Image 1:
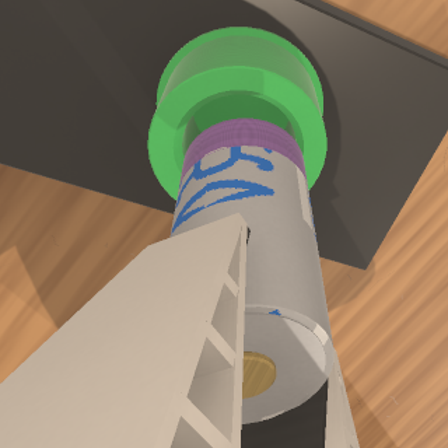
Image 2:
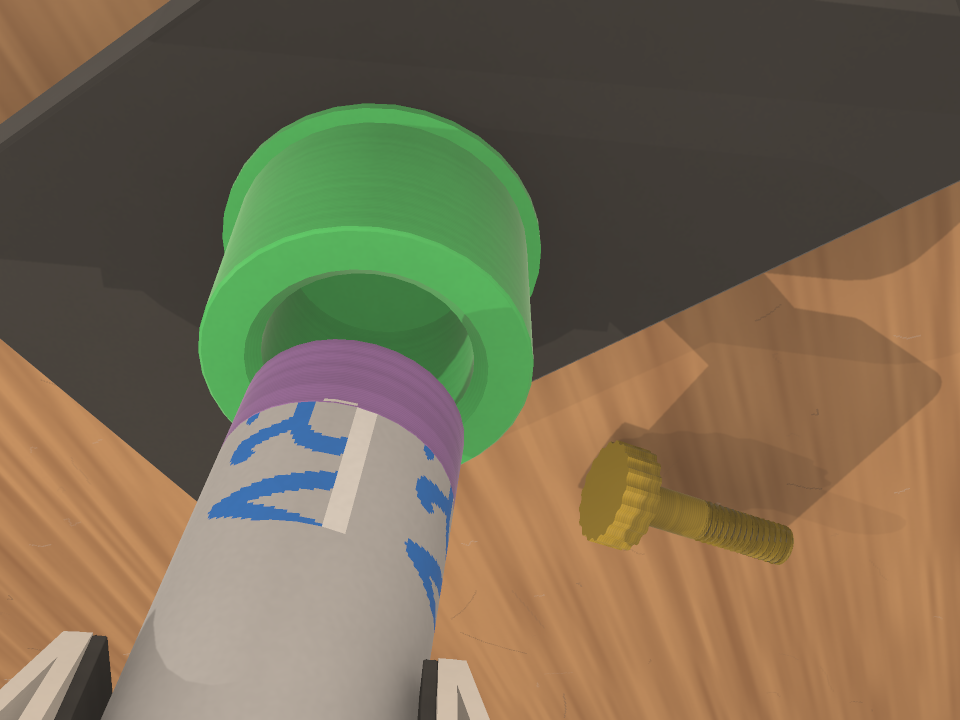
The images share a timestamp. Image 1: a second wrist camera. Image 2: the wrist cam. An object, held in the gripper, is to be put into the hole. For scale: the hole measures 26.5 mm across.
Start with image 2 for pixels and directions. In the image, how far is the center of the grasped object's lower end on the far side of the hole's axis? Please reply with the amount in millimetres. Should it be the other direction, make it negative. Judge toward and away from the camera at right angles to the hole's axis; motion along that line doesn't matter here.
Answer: 1.2

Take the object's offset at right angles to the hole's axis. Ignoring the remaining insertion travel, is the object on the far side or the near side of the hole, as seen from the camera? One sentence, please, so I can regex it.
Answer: It is on the far side.

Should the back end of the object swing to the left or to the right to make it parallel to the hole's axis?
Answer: Right

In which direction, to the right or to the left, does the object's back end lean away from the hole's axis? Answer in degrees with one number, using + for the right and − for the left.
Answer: -6

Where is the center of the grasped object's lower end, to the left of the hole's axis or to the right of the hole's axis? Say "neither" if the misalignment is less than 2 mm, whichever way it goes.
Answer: neither

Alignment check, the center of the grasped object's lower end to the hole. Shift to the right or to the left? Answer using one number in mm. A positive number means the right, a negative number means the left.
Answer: 0.5

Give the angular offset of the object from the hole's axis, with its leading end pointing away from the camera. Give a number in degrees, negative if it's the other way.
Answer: 2

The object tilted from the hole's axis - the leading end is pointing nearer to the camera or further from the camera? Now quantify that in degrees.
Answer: 2° further
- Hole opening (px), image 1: (240, 149)
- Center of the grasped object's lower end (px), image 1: (245, 168)
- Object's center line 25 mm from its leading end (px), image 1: (244, 247)
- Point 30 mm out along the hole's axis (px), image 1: (235, 223)
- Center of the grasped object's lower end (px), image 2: (354, 427)
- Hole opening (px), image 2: (366, 369)
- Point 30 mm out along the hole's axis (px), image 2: (339, 563)
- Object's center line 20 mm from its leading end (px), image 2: (316, 556)
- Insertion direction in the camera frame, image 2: [0.00, -0.64, 0.77]
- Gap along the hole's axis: 9.1 mm
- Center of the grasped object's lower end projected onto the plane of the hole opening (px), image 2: (361, 376)
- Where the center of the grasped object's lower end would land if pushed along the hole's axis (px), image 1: (245, 149)

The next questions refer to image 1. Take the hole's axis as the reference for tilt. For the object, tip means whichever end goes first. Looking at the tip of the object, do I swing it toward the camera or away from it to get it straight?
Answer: Away

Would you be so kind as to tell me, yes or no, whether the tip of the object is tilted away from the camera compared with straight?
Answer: No
